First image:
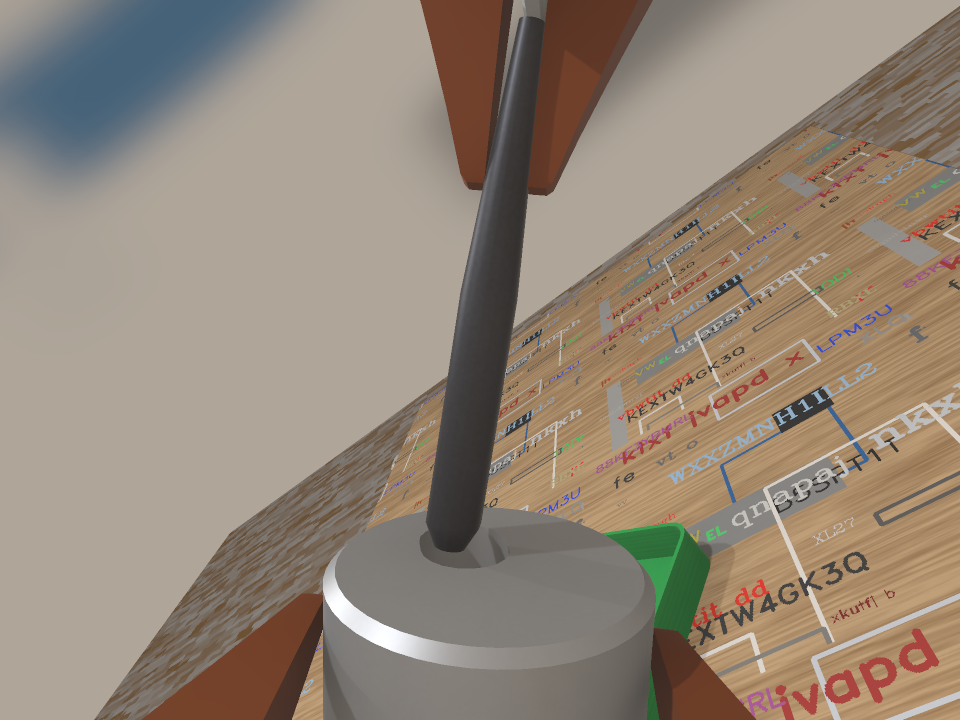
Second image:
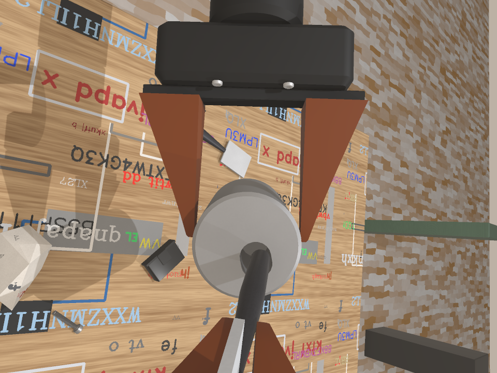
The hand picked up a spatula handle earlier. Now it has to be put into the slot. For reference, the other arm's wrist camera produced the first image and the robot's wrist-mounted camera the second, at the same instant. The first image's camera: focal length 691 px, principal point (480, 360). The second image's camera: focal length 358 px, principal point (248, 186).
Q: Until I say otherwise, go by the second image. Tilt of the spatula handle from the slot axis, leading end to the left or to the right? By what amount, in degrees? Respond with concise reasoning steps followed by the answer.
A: Leading end at (260, 259)
50 mm back along its center line: (248, 309)
If it were straight, that would be at (267, 306)
The difference has a component of 18.4 px to the left
At about 3.04 px/mm, that's 18.4 / 3.04 = 6.1 mm
Its back end leans asin(6.1 / 50) = 7° that way, so its leading end points to the right
Answer: 7° right
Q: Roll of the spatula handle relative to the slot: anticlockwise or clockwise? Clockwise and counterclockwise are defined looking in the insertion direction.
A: Clockwise
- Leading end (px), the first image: (450, 543)
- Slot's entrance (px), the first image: (463, 544)
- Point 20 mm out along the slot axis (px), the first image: (467, 428)
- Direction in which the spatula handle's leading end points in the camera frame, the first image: [-0.15, 0.98, 0.13]
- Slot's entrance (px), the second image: (256, 260)
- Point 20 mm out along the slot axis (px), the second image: (257, 275)
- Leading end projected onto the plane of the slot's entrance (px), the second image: (260, 258)
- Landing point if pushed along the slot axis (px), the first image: (450, 546)
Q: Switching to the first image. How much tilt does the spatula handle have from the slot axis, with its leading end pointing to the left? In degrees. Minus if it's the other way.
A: +7
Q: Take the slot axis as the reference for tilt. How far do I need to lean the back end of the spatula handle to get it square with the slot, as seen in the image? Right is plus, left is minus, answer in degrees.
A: -7°
